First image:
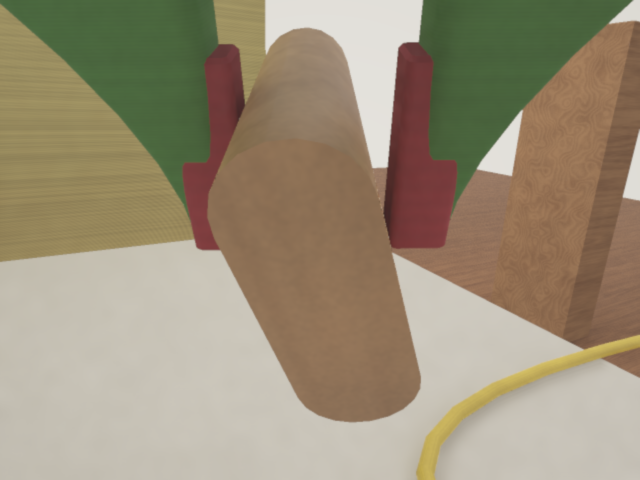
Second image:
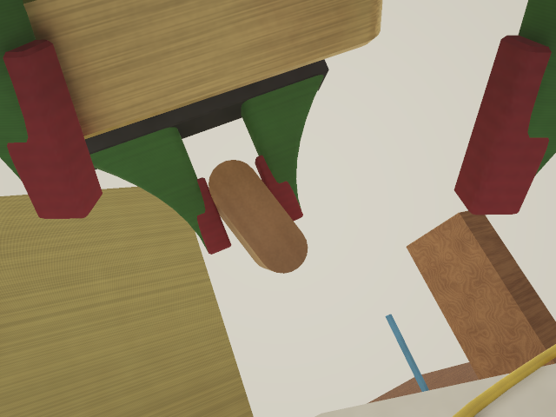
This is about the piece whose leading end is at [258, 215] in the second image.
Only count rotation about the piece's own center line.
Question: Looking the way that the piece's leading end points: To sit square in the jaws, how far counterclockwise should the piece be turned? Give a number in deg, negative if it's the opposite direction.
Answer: 15.4
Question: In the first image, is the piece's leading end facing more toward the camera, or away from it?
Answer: toward
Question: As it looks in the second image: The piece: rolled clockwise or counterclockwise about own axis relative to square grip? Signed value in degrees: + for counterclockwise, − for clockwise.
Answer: 15.4
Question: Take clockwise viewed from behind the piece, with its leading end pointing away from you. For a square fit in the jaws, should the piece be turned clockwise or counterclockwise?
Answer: counterclockwise
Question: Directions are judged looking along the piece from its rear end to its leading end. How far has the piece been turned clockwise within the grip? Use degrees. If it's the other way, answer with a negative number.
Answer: 15.4
